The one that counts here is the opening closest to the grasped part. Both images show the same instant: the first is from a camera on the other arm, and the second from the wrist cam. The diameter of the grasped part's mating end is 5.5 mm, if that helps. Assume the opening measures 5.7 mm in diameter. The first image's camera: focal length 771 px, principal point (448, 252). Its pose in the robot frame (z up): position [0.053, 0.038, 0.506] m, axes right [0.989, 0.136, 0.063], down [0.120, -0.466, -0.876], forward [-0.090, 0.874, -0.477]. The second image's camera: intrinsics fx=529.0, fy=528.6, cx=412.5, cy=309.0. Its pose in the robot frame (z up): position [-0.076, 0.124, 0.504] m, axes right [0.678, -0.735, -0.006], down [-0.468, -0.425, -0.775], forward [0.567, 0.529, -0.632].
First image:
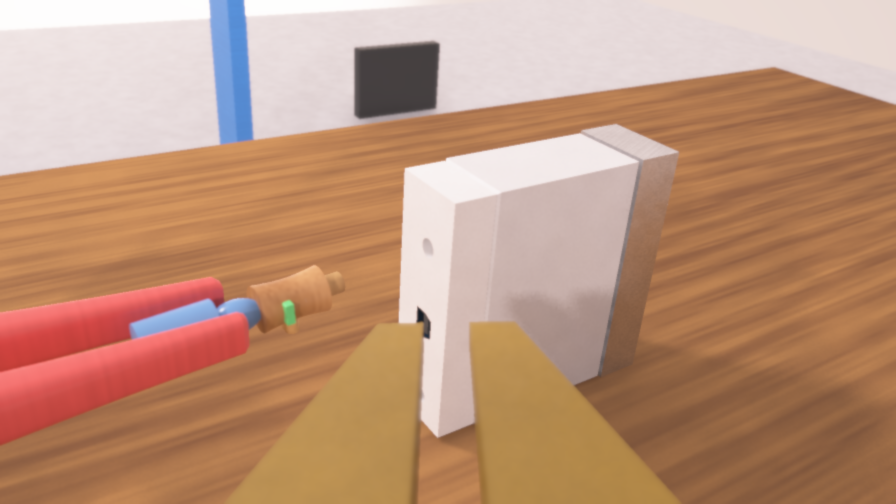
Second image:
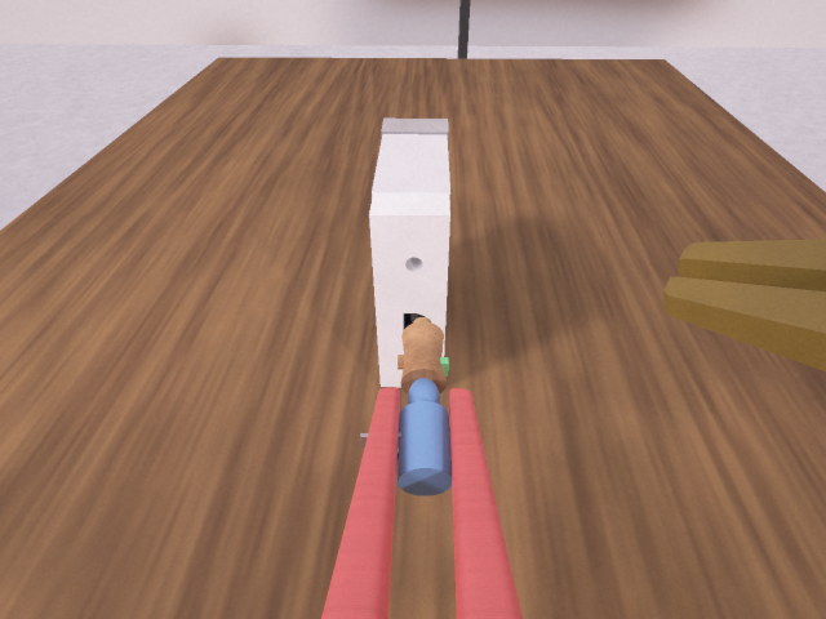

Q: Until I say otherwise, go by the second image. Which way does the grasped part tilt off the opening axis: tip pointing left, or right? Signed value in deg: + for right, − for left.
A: -2

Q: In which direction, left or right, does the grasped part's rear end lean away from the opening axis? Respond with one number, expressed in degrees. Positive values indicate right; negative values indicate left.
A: 2

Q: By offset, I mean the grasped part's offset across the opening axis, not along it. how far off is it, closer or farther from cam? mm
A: farther, 1.2 mm

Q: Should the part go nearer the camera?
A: Yes

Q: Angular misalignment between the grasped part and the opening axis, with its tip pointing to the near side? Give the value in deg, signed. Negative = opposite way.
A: 4
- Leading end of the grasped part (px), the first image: (340, 281)
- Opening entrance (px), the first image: (427, 248)
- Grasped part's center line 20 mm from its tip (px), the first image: (265, 306)
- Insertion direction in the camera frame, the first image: [0.83, -0.22, 0.51]
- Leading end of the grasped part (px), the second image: (422, 323)
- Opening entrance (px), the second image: (414, 264)
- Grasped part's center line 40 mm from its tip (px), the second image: (424, 444)
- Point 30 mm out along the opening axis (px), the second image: (411, 324)
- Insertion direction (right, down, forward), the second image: [0.03, -0.63, 0.77]
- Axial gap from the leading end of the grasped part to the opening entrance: 27.9 mm
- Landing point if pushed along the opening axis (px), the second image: (423, 268)
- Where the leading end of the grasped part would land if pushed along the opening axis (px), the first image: (433, 257)
